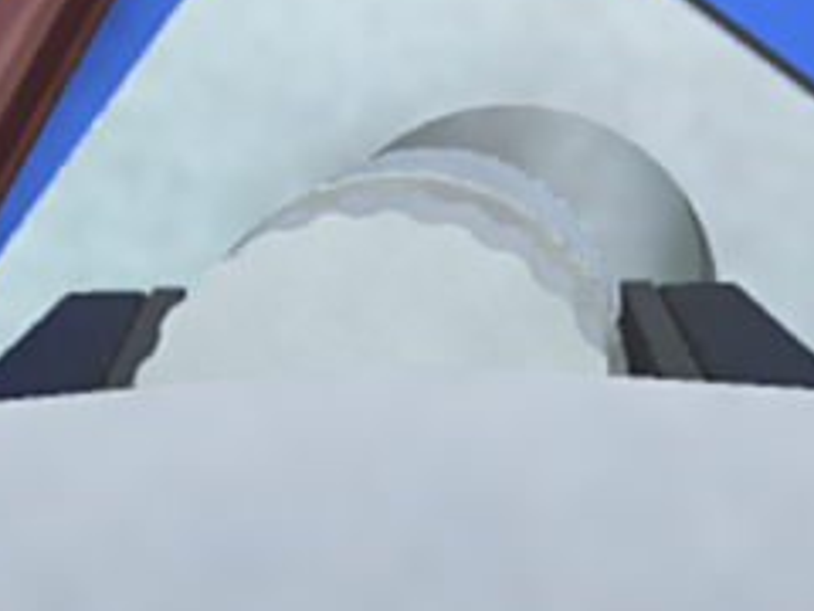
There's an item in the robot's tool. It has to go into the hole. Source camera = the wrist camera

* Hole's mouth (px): (511, 309)
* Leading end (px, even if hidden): (438, 321)
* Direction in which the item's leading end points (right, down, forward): [0.08, -0.01, 1.00]
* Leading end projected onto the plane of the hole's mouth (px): (438, 313)

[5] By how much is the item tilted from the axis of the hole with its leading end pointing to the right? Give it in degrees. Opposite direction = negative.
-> +4

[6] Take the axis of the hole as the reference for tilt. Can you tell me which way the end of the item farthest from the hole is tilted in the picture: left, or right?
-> Left

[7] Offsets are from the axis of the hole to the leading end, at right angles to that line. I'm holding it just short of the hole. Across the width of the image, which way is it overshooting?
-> To the left.

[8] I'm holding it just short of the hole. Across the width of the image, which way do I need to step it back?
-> To the right.

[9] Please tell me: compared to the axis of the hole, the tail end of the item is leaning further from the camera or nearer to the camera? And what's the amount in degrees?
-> Nearer, 9 degrees

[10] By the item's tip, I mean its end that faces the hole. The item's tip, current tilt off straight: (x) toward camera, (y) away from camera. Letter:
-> y
